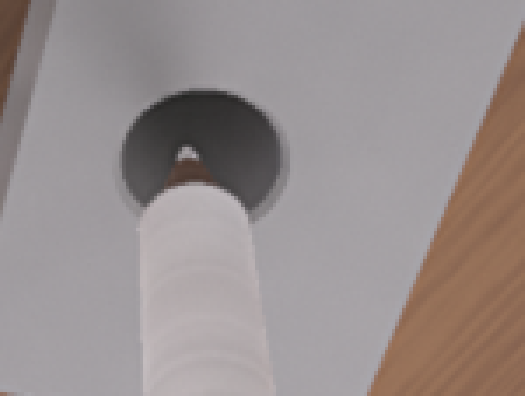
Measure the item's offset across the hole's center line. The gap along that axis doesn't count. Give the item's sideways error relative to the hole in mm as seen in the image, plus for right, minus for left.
-1.6 mm

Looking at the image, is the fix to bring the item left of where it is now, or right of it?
The fix is to bring it right.

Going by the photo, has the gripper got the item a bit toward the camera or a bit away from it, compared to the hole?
A bit toward the camera, 2.1 mm.

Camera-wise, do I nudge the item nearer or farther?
farther
